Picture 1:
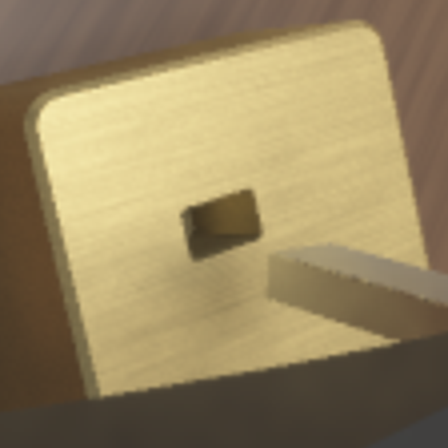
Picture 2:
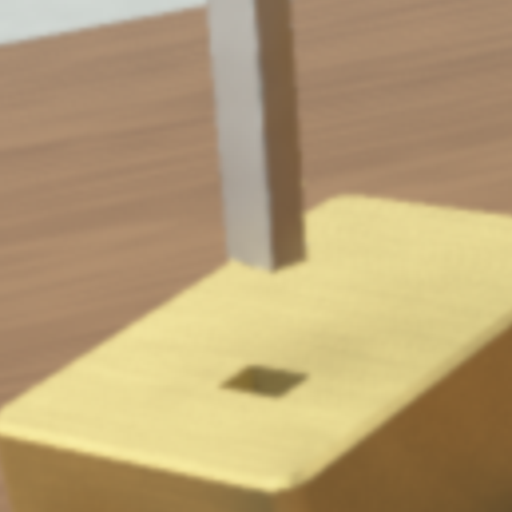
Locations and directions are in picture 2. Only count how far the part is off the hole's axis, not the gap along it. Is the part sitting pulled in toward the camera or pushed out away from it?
Pushed out away from the camera, 5 mm.

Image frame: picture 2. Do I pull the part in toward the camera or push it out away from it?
Pull it in toward the camera, 5 mm.

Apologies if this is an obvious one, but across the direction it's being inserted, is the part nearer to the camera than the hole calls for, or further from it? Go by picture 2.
further

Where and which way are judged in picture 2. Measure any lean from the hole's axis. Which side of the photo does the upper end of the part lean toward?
The right.

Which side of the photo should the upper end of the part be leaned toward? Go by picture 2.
The left.

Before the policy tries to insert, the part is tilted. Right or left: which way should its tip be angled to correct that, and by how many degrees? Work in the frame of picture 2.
Right, 5 degrees

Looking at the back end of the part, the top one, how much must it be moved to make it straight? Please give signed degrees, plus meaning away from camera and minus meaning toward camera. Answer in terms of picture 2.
-4°

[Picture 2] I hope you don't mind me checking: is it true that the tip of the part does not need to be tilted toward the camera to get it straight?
Yes

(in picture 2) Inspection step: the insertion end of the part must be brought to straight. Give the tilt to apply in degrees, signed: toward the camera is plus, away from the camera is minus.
-4°

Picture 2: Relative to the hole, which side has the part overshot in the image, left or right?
Right

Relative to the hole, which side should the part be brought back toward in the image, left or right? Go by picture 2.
Left
